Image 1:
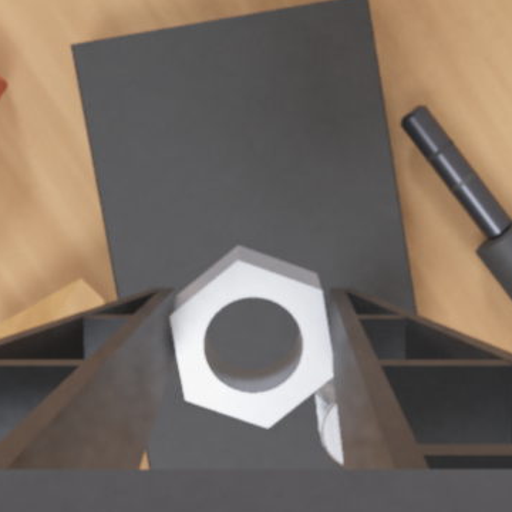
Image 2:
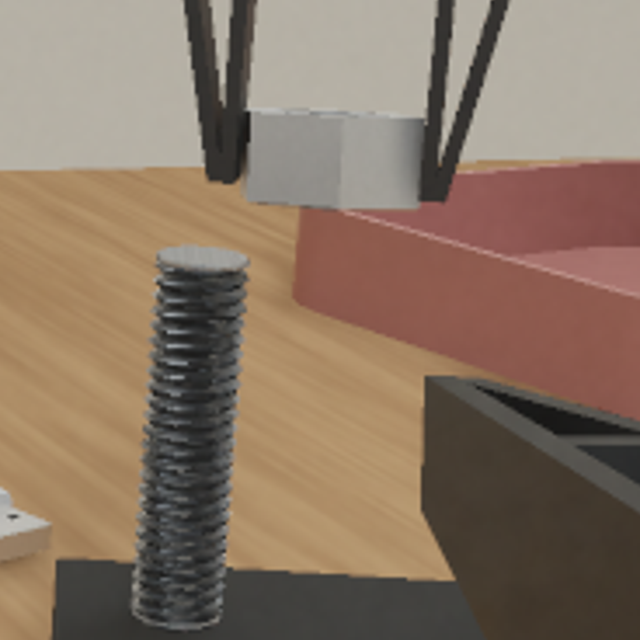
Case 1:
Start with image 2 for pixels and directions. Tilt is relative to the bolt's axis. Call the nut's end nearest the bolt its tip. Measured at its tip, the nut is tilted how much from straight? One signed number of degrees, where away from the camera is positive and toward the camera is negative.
-6.8°
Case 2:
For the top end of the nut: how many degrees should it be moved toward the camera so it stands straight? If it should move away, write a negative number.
+6.8°
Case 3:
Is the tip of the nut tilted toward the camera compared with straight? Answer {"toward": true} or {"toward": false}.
{"toward": true}
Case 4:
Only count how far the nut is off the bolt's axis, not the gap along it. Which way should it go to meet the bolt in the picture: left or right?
Left
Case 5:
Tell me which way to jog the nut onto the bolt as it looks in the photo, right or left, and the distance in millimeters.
Left, 14.0 millimeters
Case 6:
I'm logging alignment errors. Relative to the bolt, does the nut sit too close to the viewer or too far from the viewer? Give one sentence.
It sits too close to the viewer.
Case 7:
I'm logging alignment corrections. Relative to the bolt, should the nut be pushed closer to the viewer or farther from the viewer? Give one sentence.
It should be pushed farther from the viewer.
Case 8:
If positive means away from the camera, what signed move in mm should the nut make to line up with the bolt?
+18.7 mm
